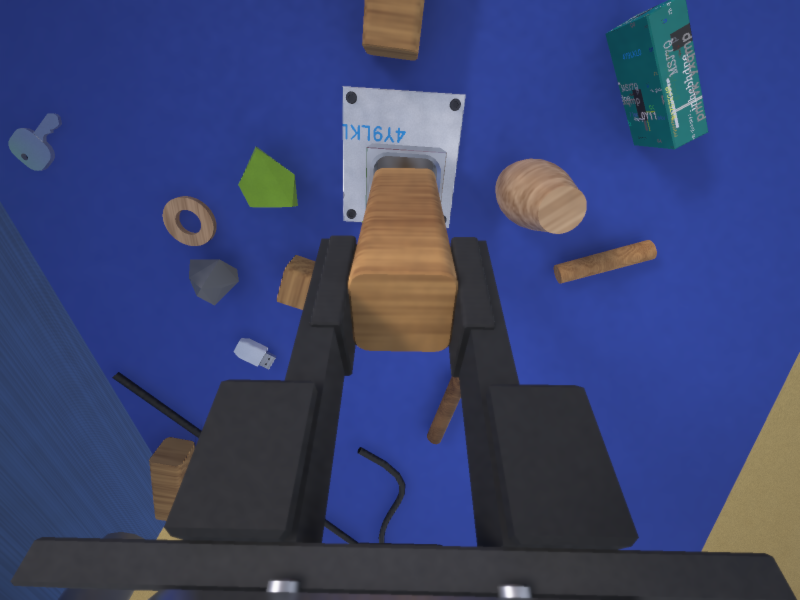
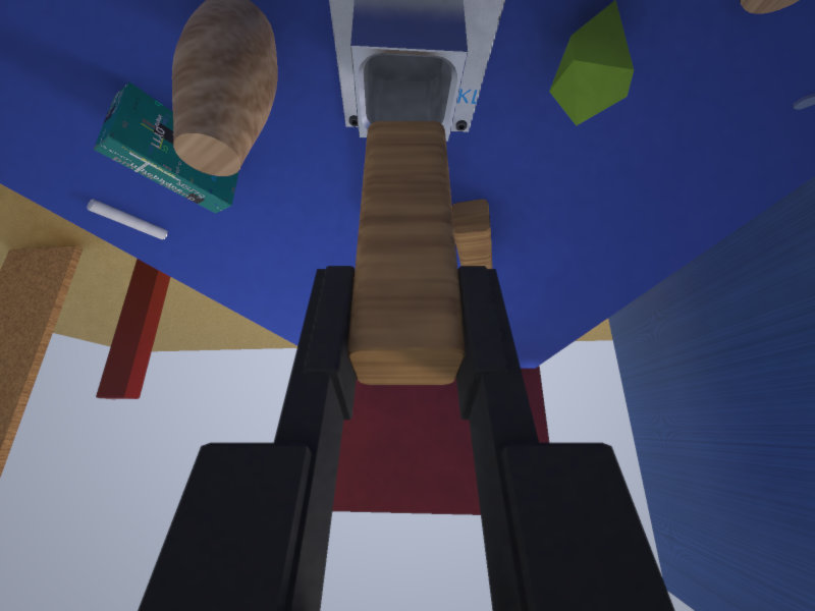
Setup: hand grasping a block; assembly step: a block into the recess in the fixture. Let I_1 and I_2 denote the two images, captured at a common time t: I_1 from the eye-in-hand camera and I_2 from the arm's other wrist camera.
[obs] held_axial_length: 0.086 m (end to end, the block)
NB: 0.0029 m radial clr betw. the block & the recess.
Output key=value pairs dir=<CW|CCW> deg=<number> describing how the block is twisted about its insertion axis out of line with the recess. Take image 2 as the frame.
dir=CCW deg=3.1

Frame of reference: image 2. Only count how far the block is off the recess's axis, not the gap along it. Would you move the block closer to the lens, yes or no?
Yes

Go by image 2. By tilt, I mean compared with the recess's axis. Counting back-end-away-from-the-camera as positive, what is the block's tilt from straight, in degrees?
-10.0 degrees

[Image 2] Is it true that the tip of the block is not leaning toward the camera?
Yes
